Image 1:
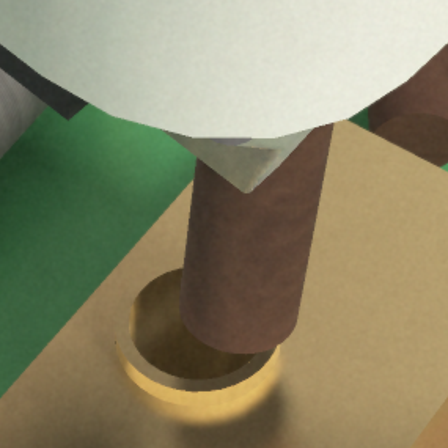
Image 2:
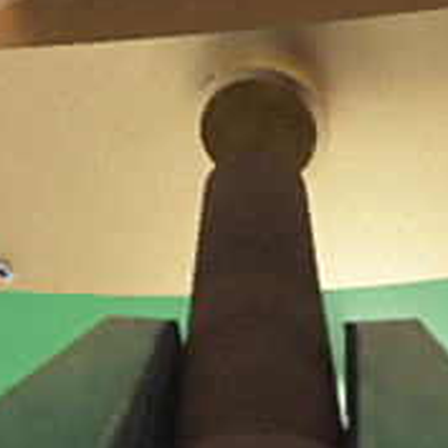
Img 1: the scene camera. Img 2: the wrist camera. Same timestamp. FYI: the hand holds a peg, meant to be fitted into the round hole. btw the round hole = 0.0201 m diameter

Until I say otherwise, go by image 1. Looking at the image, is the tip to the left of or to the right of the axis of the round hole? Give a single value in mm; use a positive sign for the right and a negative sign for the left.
5.7
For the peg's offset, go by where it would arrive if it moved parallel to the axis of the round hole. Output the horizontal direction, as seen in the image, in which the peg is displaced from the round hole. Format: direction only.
right
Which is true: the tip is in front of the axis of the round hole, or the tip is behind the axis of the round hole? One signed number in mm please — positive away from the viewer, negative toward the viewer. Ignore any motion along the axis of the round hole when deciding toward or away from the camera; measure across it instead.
-4.1
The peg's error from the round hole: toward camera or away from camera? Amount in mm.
Toward camera, 4.1 mm.
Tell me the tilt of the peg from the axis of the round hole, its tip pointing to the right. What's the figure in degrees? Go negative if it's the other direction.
-5
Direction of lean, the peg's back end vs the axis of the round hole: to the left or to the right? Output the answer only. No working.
right
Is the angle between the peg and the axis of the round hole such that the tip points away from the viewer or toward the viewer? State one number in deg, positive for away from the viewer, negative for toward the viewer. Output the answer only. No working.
-7
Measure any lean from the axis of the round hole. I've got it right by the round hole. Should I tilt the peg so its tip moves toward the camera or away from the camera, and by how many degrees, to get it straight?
Tip away from the camera, 7°
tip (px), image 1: (238,308)
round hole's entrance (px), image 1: (198,322)
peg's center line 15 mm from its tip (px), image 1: (250,233)
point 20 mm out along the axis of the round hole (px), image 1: (198,237)
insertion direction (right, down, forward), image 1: [0.00, 0.54, 0.84]
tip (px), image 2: (255,196)
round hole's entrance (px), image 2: (257,134)
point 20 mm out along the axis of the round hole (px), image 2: (238,190)
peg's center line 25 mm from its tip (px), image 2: (256,283)
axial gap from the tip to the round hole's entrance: 9.2 mm
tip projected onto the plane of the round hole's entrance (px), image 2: (263,171)
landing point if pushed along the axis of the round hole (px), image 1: (237,346)
